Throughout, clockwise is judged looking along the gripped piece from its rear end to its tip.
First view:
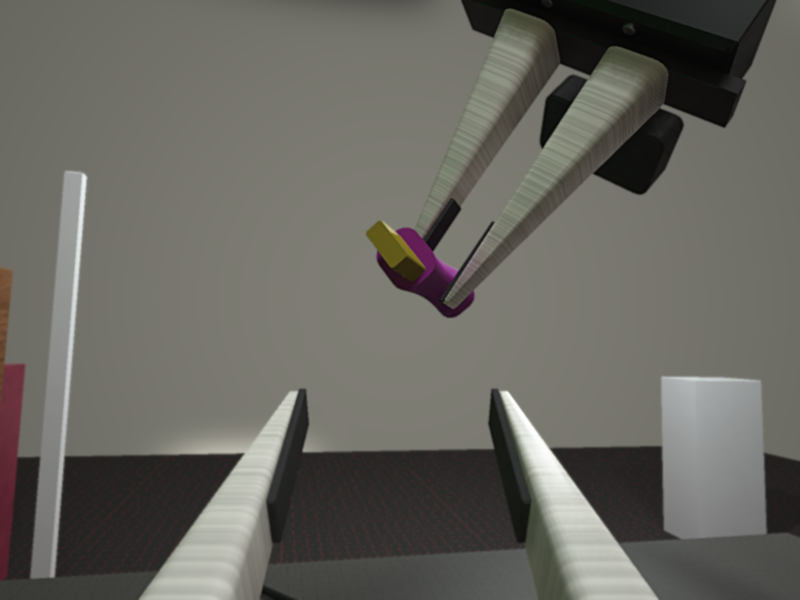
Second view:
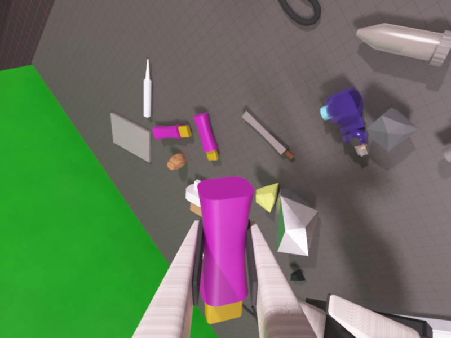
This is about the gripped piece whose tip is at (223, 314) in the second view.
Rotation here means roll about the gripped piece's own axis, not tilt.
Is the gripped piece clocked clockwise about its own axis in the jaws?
No
